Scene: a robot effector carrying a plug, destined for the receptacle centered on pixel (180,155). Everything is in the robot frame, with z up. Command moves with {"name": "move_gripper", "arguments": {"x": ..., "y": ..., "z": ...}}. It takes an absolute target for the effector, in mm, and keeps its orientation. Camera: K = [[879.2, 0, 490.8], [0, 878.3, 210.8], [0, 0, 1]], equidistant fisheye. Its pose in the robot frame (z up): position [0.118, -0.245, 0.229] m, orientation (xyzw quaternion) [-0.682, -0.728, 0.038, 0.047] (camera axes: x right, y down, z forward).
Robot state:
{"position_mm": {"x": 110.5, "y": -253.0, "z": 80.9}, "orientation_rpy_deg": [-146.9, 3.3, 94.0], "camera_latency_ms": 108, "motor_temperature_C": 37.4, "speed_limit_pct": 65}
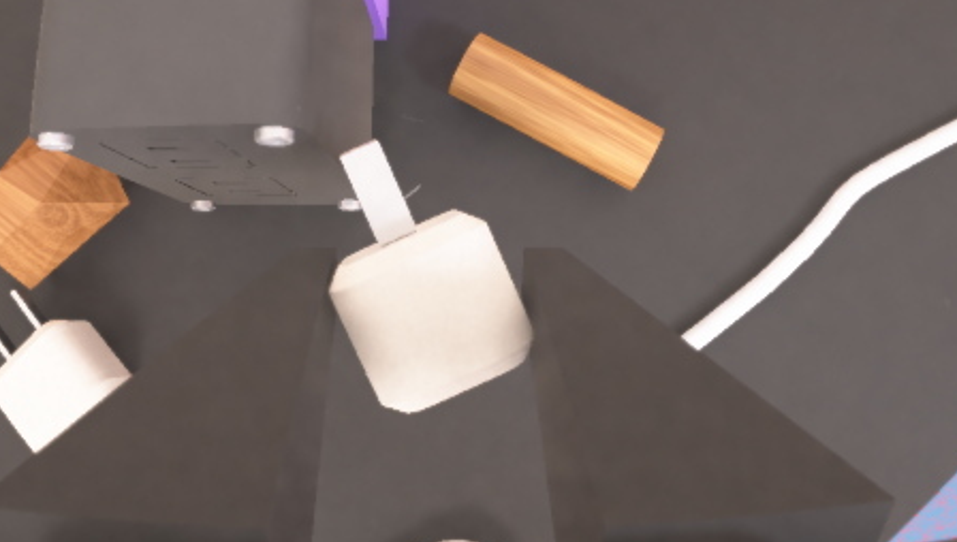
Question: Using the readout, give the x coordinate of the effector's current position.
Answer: 110.5
